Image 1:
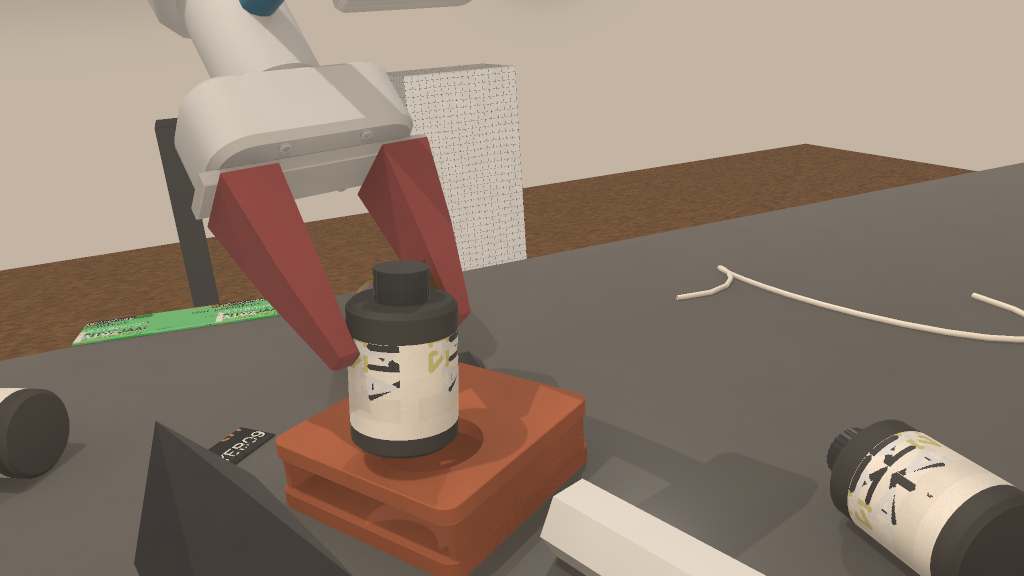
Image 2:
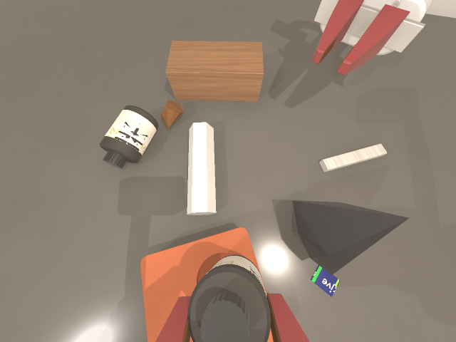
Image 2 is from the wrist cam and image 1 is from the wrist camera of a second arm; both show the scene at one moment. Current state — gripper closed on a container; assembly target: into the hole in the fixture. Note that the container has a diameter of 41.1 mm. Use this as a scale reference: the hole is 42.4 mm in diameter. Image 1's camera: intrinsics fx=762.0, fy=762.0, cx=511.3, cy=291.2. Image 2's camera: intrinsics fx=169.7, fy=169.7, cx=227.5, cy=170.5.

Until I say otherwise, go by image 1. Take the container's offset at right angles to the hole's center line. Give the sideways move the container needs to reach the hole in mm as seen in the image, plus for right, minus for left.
+9.5 mm
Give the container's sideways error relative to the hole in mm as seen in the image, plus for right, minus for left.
-9.5 mm
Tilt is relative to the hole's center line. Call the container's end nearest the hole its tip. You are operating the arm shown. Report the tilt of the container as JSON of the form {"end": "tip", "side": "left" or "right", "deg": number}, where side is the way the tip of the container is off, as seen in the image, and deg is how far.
{"end": "tip", "side": "left", "deg": 5}
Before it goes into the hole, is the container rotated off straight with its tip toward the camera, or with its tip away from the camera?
It's rotated with its tip toward the camera.
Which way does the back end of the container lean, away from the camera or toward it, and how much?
Away from the camera, 3 degrees.
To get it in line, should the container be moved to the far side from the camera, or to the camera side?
To the far side from the camera, 5.2 mm.
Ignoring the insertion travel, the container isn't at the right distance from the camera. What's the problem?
It's too close to the camera.
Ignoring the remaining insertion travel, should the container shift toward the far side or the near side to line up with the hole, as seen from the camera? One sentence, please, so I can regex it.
It should shift toward the far side.
